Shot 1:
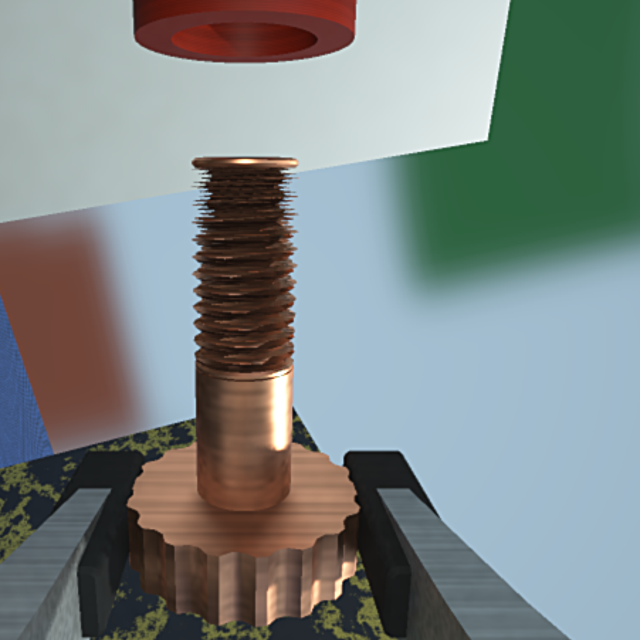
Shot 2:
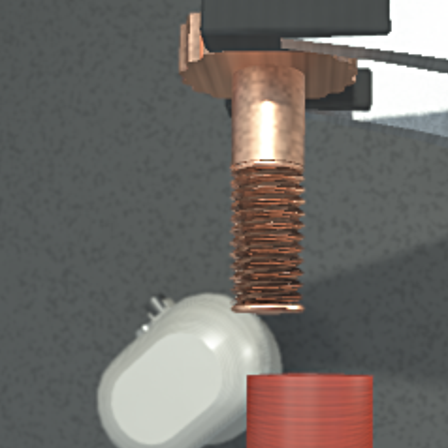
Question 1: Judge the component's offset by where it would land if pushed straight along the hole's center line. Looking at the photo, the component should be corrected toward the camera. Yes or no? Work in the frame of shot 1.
Yes
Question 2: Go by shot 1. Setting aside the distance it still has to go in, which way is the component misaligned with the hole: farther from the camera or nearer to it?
Farther
